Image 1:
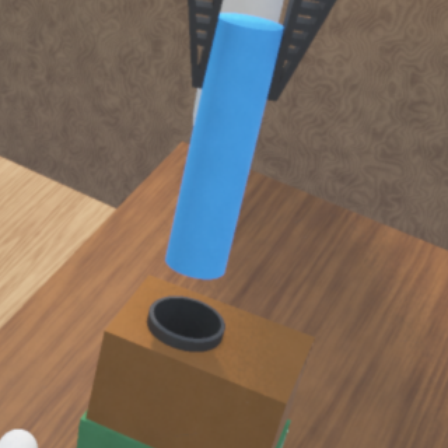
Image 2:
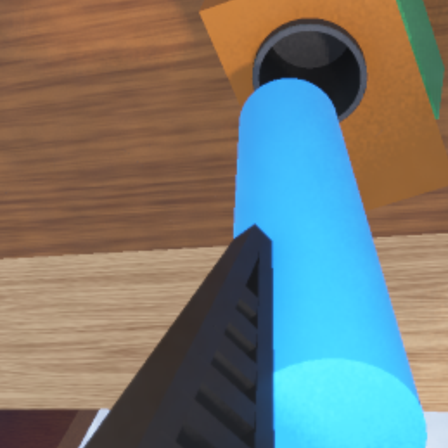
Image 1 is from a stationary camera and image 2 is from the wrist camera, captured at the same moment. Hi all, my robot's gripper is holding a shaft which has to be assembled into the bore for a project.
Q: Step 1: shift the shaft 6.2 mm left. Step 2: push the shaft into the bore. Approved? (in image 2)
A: Not yet. That move goes the wrong way. Tilt the shaft's tail end 3.9 degrees left and 4.3 degrees to the far side, pivoting on its tip. Shift the shaft 6.2 mm right. Then guide it straight in.
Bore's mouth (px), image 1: (187, 317)
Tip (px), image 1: (194, 264)
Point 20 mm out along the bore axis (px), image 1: (196, 284)
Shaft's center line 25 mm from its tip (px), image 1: (205, 217)
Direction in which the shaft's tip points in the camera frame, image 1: [-0.15, 0.91, 0.39]
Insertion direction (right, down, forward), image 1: [-0.15, 0.87, 0.48]
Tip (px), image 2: (288, 124)
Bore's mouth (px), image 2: (309, 79)
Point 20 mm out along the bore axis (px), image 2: (309, 104)
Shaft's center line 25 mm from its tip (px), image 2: (292, 161)
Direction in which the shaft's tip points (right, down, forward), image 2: [-0.08, -0.30, 0.95]
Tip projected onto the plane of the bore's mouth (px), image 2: (291, 80)
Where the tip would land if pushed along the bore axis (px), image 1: (180, 322)
